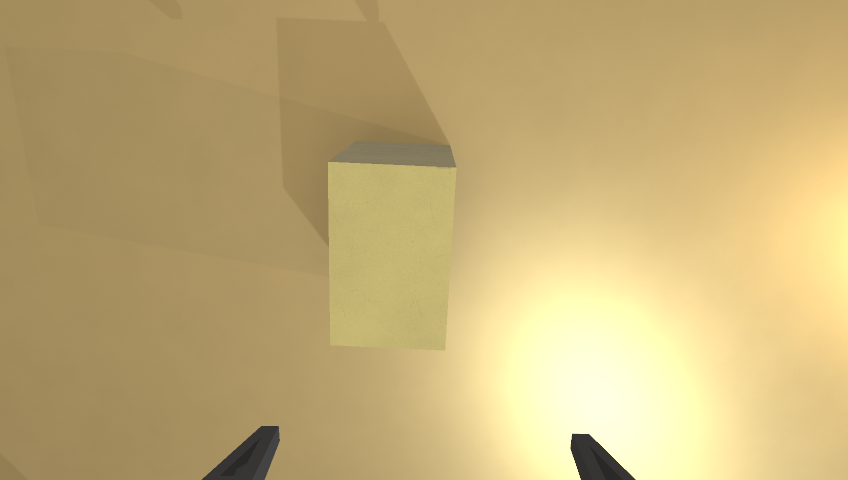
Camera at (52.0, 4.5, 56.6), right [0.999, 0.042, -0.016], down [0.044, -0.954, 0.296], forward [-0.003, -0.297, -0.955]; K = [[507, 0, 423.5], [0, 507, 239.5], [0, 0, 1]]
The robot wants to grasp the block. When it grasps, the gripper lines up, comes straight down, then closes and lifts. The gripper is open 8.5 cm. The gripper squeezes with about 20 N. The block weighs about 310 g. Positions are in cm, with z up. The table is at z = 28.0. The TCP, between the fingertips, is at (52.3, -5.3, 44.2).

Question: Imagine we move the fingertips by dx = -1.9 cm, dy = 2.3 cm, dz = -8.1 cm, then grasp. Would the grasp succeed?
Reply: No.
